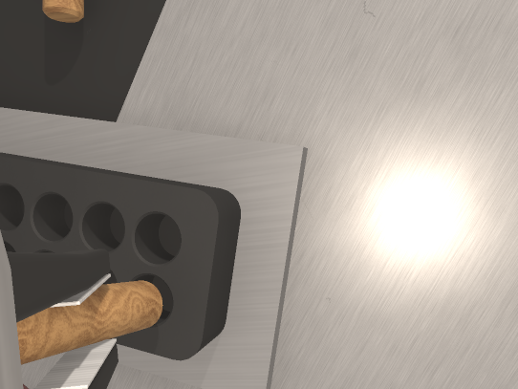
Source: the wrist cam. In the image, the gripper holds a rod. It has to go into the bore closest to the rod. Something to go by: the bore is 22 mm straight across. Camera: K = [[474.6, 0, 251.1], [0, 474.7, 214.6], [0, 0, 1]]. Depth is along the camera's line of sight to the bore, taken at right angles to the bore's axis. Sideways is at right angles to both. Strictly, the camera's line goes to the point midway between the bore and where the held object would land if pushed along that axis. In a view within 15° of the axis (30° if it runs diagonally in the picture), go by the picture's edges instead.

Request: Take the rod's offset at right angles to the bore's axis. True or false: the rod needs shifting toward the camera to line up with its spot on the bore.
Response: False
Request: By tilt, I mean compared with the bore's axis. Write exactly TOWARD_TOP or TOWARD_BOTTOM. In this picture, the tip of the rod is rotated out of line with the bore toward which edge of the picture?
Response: TOWARD_BOTTOM
